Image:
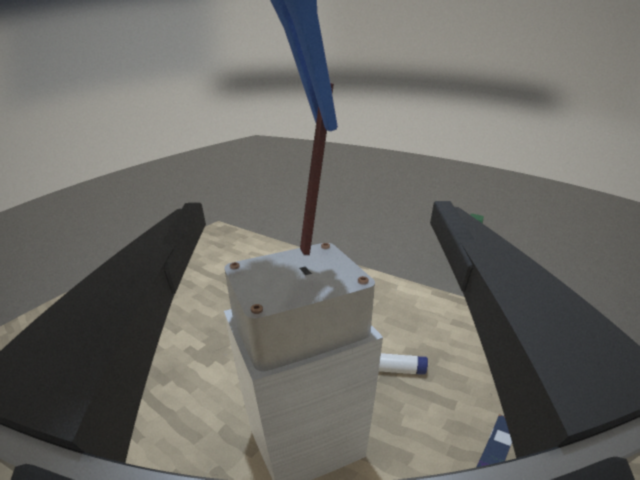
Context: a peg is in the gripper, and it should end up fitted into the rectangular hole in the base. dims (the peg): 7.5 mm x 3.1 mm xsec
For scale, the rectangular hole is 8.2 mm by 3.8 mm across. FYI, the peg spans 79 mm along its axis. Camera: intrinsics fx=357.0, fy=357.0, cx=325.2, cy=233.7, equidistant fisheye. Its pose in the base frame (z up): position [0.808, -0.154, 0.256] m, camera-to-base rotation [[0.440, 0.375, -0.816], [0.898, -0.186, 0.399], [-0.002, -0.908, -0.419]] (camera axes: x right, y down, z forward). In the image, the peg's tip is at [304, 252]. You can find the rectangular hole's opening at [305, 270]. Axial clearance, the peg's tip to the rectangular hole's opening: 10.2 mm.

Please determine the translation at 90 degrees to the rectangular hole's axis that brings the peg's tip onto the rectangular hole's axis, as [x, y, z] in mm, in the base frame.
[0.0, 0.1, 0.0]

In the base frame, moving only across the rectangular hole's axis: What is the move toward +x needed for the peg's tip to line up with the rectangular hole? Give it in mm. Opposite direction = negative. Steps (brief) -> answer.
Move to the right ≈ 0.1 mm, along [0.38, 0.93, 0.00]
Move further from the camera ≈ 0.1 mm, along [-0.93, 0.38, 0.00]
x: 0.1 × 0.38 + 0.1 × -0.93 = -0.1 mm
Answer: -0.1

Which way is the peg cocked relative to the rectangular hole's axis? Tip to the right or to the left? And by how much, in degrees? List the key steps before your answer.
Tip at [304, 252]
50 mm back along its center line: [318, 148]
If it were straight, that would be at [302, 149]
The difference has a component of 16.6 px to the right
At about 2.3 px/mm, that's 16.6 / 2.3 = 7.2 mm
Its top leans asin(7.2 / 50) = 8° that way, so its tip points to the left
Answer: Left, 8 degrees

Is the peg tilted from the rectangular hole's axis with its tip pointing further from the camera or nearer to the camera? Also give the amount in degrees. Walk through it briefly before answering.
If it were straight, the peg would be seen about 62° from end-on
It's seen about 66° from end-on
Its top leans 66 - 62 = 4° further from the camera, so its tip points nearer to the camera
Answer: Nearer, 4 degrees

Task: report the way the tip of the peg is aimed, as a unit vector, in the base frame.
[0.00, -0.15, -0.99]

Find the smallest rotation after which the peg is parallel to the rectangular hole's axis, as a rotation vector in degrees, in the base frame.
[9, 0, 0]

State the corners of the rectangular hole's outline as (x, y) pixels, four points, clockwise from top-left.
[298, 267], [305, 266], [312, 273], [305, 275]

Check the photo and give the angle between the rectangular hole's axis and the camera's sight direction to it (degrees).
59 degrees

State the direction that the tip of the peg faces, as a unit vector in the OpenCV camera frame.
[-0.14, 0.92, 0.35]

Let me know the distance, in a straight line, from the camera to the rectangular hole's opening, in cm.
17.7 cm

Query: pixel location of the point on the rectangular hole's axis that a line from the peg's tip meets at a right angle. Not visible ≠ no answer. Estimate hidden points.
[304, 252]

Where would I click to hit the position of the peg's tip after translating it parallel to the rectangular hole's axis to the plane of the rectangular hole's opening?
[305, 270]

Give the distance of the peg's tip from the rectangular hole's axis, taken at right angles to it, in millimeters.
0.1 mm
